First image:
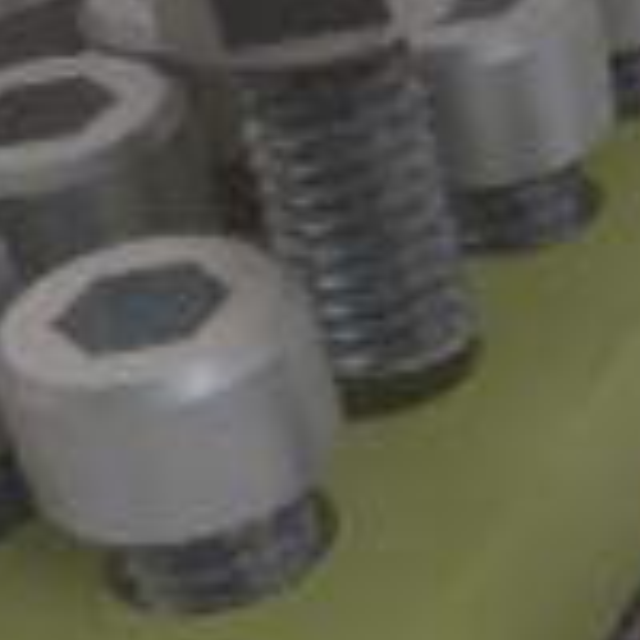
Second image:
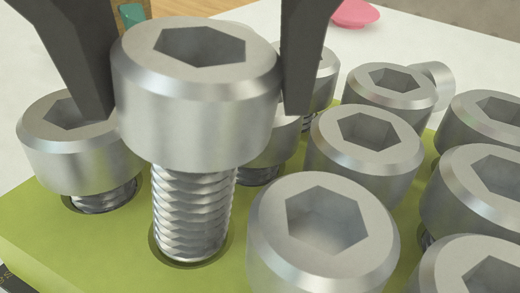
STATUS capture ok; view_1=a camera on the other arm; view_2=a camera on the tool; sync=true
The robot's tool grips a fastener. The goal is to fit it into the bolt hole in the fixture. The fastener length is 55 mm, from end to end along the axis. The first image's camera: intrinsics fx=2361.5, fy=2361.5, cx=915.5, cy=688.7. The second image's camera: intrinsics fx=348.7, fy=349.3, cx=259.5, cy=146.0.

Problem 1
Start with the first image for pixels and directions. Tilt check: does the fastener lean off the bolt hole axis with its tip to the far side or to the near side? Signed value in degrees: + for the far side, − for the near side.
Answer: -5
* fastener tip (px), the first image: (391, 340)
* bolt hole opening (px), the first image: (376, 360)
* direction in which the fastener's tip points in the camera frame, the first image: [0.09, 0.81, 0.58]
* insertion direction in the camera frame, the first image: [0.08, 0.76, 0.65]
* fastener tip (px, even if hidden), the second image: (190, 232)
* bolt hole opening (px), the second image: (192, 230)
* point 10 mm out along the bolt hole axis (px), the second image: (190, 207)
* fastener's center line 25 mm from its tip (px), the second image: (195, 166)
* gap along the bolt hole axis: 2.3 mm
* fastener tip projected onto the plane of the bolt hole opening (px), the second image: (191, 237)
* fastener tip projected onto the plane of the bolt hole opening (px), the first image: (395, 357)
